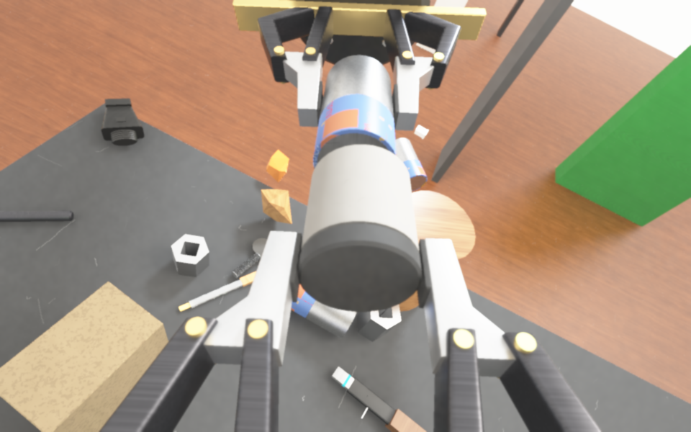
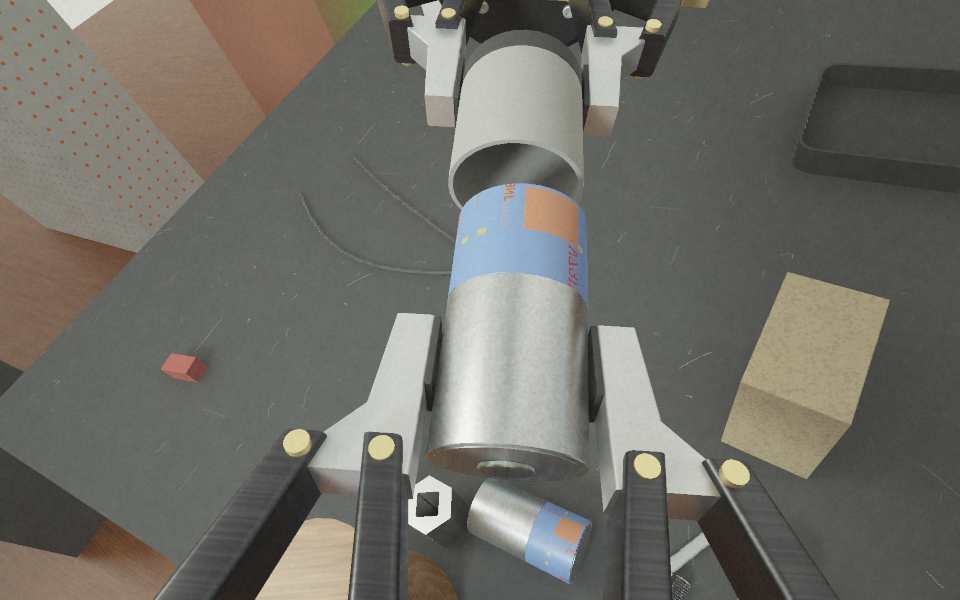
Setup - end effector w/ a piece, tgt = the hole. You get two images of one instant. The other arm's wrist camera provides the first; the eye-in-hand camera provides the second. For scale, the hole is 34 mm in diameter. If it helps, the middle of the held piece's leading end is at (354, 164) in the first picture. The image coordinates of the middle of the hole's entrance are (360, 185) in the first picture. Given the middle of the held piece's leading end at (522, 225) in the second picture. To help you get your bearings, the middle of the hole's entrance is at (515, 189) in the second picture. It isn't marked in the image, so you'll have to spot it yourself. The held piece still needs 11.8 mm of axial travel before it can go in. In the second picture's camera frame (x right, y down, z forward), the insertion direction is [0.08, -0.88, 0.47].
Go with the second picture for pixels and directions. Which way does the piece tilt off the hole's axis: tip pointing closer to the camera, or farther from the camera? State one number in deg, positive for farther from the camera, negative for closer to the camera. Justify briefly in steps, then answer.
Tip at (522, 225)
50 mm back along its center line: (509, 413)
If it were straight, that would be at (512, 414)
The difference has a component of 0.9 px closer to the camera
At about 1.33 px/mm, that's 0.9 / 1.33 = 0.7 mm
Its tail end leans asin(0.7 / 50) = 1° that way, so its tip points farther from the camera
So: 1
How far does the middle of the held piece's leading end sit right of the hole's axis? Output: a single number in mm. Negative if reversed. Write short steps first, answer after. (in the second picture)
Tip at (522, 225), hole at (515, 189)
Gap along the axis ≈ 11.8 mm
Pushed straight in, it lands at (524, 190)
Its miss has a component of 8.9 px right
Scale that way ≈ 3.7 px/mm
Offset = 8.9 / 3.7 = 2.4 mm
So: 2.4
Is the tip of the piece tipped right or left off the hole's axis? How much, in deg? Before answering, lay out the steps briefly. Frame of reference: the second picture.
Tip at (522, 225)
50 mm back along its center line: (509, 413)
If it were straight, that would be at (512, 414)
The difference has a component of 2.5 px left
At about 4.69 px/mm, that's 2.5 / 4.69 = 0.5 mm
Its tail end leans asin(0.5 / 50) = 1° that way, so its tip points right
So: 1° right
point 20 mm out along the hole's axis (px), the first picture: (360, 152)
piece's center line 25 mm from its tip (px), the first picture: (356, 128)
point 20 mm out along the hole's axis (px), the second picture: (511, 251)
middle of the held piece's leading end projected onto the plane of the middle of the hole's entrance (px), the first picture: (354, 184)
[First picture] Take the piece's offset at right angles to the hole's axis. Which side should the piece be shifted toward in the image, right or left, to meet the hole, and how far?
Right, 2.4 mm
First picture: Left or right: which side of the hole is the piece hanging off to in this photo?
left
